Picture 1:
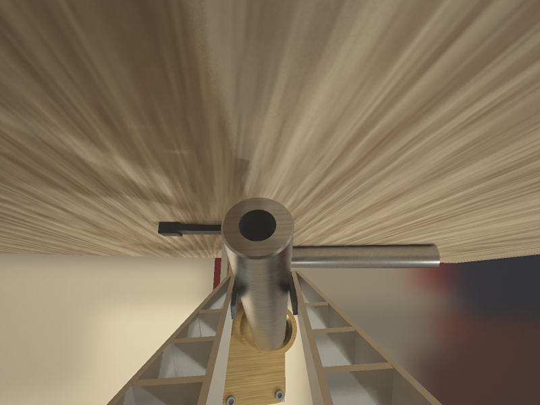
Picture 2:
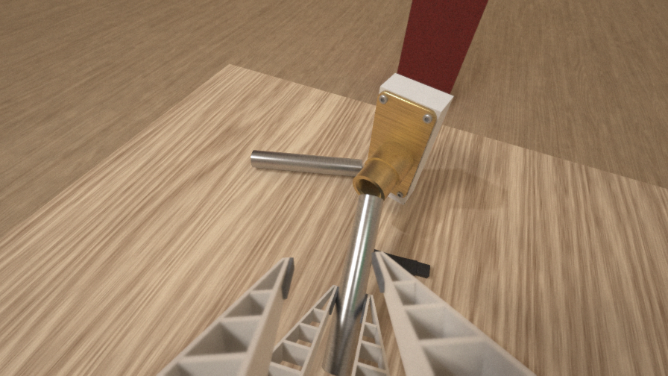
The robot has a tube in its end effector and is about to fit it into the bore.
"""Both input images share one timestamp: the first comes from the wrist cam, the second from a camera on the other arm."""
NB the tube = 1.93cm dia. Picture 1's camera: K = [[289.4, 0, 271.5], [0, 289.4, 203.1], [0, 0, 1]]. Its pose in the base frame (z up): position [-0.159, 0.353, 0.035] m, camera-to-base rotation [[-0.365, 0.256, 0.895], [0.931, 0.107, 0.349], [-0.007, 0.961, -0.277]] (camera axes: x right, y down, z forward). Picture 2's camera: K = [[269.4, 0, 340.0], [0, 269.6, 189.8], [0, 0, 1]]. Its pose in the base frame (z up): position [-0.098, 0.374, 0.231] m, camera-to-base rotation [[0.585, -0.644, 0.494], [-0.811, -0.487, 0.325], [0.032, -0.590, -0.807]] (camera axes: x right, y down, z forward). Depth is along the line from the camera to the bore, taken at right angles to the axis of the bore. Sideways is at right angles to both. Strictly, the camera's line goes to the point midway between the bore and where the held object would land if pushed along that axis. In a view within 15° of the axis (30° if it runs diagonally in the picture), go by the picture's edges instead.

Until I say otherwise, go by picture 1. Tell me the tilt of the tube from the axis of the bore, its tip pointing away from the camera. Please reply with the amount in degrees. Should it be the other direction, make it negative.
28.0
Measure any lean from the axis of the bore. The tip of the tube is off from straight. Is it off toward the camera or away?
away
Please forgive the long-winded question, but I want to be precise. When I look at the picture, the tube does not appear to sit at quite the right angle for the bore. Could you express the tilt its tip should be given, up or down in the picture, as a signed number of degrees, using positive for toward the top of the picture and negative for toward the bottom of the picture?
+11.9°
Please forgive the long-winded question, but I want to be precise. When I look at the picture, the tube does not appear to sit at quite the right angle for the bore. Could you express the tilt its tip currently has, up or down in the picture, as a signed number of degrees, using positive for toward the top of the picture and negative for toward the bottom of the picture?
-11.9°
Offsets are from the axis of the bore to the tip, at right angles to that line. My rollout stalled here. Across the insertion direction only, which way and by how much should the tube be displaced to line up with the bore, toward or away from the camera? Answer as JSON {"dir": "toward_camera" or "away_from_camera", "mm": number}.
{"dir": "away_from_camera", "mm": 6}
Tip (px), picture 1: (268, 333)
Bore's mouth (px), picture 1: (275, 329)
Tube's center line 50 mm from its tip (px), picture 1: (266, 306)
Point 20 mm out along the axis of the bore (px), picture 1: (288, 334)
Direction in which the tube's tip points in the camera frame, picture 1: [0.02, 0.60, 0.80]
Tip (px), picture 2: (371, 198)
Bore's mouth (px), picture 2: (368, 190)
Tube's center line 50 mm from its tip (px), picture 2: (357, 264)
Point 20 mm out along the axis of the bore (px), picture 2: (353, 207)
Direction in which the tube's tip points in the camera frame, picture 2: [0.23, -0.94, 0.26]
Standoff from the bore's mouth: 6 mm
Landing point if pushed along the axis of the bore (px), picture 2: (375, 193)
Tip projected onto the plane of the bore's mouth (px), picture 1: (265, 332)
